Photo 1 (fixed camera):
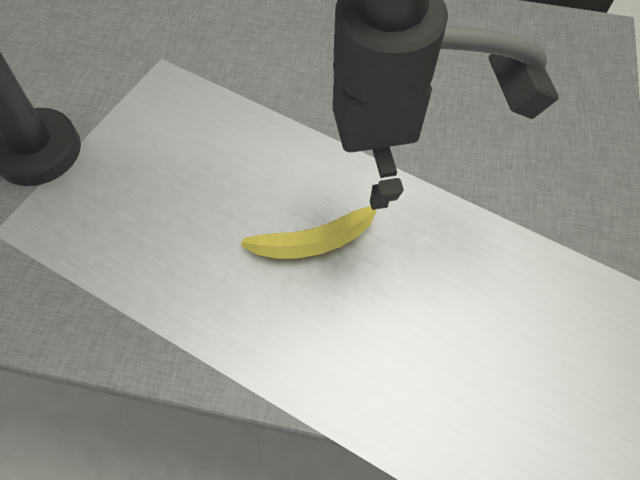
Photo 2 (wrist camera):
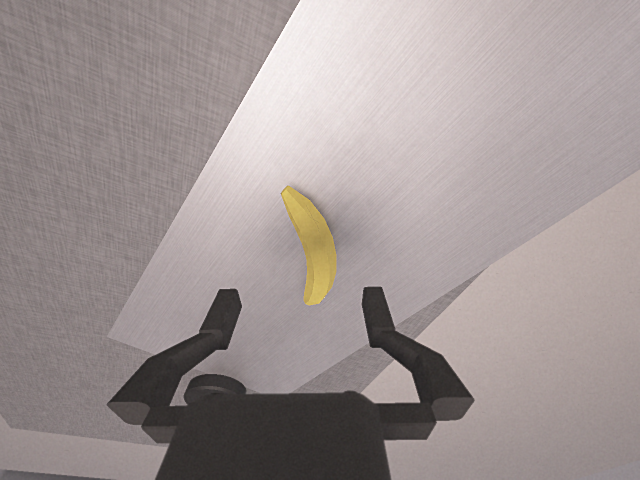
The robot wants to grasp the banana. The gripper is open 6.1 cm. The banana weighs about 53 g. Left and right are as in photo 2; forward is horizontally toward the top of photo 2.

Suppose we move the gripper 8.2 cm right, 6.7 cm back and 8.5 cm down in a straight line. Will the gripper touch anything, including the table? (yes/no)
no
